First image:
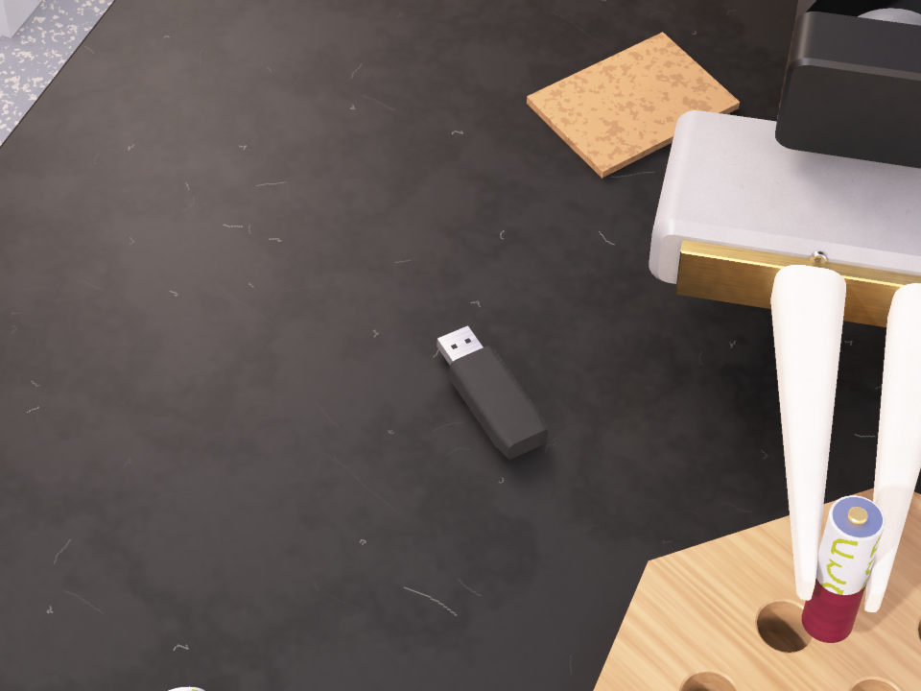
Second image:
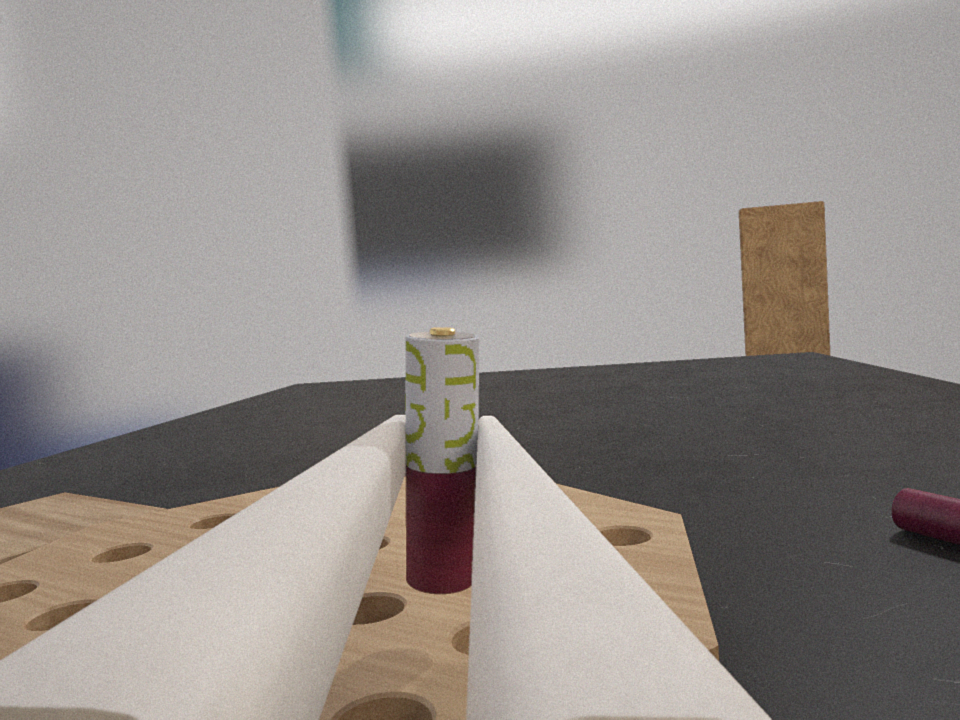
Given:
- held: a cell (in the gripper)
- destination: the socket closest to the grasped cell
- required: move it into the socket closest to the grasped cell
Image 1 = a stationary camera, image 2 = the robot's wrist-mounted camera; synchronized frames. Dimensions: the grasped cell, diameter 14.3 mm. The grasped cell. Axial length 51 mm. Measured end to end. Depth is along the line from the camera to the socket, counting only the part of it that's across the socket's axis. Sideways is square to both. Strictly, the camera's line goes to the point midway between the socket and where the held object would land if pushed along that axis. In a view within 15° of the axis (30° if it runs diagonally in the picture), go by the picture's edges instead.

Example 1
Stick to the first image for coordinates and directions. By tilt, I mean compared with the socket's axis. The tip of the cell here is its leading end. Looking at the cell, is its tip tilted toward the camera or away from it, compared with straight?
toward

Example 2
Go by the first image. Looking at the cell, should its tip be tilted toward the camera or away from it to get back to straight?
away

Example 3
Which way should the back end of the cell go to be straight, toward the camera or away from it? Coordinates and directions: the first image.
Toward the camera, by 2°.

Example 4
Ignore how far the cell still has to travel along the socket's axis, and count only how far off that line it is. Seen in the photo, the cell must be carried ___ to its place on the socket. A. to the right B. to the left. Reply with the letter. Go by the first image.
B

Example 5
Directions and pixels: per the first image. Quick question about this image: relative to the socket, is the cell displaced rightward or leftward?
It's displaced rightward.

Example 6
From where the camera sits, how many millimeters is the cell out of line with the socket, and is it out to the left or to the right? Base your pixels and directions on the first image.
10 mm, to the right

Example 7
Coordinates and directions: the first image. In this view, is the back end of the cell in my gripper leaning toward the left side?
Yes

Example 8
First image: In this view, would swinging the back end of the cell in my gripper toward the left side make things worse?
Yes
